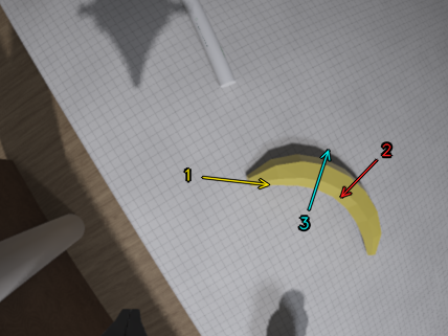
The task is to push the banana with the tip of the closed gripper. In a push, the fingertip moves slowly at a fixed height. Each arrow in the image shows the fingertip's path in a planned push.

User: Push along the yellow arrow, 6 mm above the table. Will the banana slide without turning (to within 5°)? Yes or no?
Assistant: Yes
